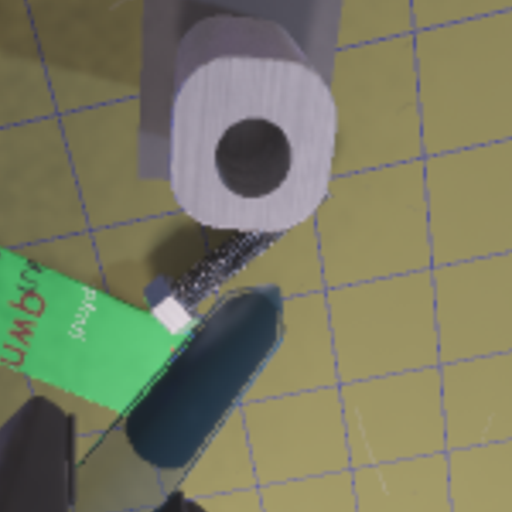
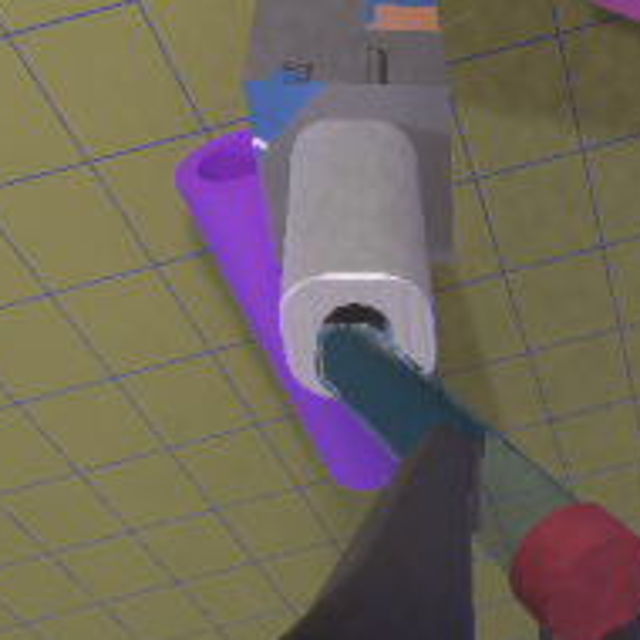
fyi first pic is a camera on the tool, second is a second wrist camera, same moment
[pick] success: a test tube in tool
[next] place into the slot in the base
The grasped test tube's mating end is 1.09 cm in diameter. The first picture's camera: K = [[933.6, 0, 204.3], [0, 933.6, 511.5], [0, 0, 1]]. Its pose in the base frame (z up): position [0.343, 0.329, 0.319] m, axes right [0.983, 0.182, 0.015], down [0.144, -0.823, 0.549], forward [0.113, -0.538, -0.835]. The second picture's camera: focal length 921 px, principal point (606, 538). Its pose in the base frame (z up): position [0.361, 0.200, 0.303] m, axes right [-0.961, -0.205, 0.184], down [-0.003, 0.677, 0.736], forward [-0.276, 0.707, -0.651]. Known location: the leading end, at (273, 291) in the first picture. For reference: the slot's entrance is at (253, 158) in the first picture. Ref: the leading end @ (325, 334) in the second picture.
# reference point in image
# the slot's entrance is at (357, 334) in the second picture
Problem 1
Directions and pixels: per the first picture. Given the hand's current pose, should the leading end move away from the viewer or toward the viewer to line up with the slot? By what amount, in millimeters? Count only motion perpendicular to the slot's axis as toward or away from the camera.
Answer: 14.4 mm toward

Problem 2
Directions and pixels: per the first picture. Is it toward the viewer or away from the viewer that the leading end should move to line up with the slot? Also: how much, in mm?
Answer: 14.4 mm toward

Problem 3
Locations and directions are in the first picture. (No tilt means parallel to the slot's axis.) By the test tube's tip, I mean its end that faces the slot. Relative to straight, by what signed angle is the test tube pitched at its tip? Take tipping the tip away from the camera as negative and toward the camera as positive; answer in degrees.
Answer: +2°

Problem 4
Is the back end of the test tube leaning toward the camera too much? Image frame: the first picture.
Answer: No

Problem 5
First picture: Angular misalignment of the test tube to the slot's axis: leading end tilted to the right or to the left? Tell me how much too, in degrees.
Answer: 27° right

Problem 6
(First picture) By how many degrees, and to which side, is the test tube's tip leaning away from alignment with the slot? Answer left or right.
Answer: 27 degrees, right
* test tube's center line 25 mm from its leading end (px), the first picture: (203, 381)
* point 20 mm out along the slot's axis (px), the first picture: (261, 192)
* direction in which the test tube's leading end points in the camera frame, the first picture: [0.41, -0.62, 0.67]
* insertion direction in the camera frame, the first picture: [-0.02, -0.55, 0.84]
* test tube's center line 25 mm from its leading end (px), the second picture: (402, 406)
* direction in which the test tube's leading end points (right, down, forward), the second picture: [-0.58, -0.51, 0.63]
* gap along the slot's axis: 20.0 mm
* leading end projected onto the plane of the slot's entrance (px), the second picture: (327, 260)
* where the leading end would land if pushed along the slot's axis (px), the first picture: (264, 249)

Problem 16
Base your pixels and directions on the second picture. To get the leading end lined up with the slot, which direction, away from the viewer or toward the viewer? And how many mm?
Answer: 13.7 mm away

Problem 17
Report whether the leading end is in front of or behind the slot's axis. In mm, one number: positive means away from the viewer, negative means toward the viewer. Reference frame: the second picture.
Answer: -13.7
